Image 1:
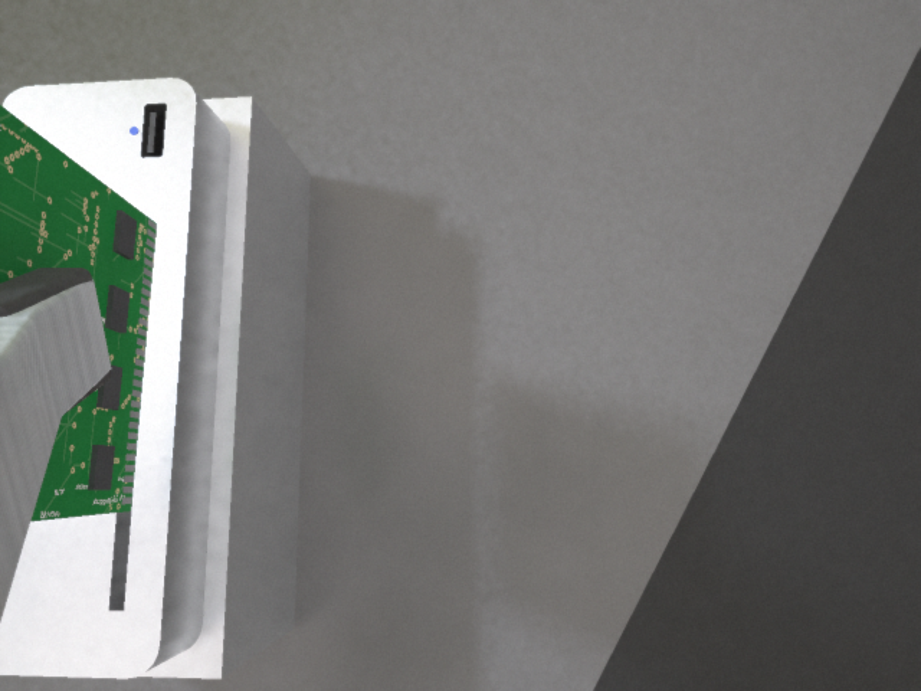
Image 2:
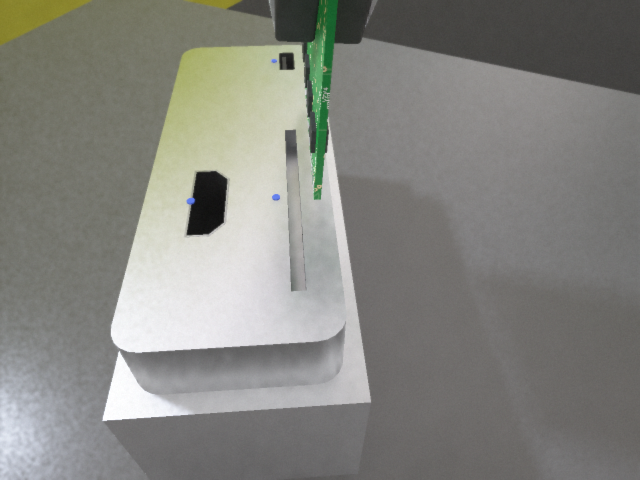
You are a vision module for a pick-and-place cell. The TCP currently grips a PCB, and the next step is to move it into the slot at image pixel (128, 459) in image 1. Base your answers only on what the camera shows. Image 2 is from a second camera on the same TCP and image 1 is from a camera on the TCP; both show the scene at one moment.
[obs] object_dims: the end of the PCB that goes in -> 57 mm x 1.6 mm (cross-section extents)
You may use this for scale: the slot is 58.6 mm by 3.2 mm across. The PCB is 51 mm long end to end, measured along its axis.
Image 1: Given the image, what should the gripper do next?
Tilt the PCB's tail end 3° away from the camera, pivoting on its leading end. Shift the PCB 19.3 mm down in the image and 2.9 mm away from the camera. Then guide it straight in.

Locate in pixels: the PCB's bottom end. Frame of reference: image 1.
(141, 362)

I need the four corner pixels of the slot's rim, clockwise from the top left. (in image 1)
(131, 317), (146, 317), (124, 611), (108, 610)

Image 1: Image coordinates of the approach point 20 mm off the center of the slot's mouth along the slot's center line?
(62, 458)

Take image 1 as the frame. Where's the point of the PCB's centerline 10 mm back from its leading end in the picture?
(114, 353)

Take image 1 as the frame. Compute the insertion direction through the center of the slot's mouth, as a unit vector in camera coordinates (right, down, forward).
[0.10, 0.17, 0.98]

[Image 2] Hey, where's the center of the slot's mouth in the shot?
(293, 197)

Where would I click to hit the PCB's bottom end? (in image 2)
(310, 129)

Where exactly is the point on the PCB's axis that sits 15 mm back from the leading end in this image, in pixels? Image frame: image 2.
(313, 76)

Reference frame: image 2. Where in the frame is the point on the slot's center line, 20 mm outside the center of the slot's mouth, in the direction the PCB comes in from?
(290, 129)

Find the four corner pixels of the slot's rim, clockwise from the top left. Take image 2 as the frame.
(284, 130), (295, 129), (306, 290), (291, 291)

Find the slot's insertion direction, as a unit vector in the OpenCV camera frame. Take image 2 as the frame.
[0.00, 0.68, 0.73]

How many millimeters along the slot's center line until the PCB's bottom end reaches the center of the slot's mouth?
7.0 mm

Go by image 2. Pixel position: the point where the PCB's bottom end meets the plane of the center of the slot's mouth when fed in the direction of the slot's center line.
(311, 151)

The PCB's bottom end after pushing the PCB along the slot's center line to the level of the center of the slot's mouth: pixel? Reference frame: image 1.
(160, 367)

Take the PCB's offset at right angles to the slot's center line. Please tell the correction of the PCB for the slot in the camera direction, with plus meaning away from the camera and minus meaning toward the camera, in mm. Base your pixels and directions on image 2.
-18.9 mm

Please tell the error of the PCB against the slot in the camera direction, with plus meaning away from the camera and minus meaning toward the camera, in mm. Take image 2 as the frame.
+18.9 mm
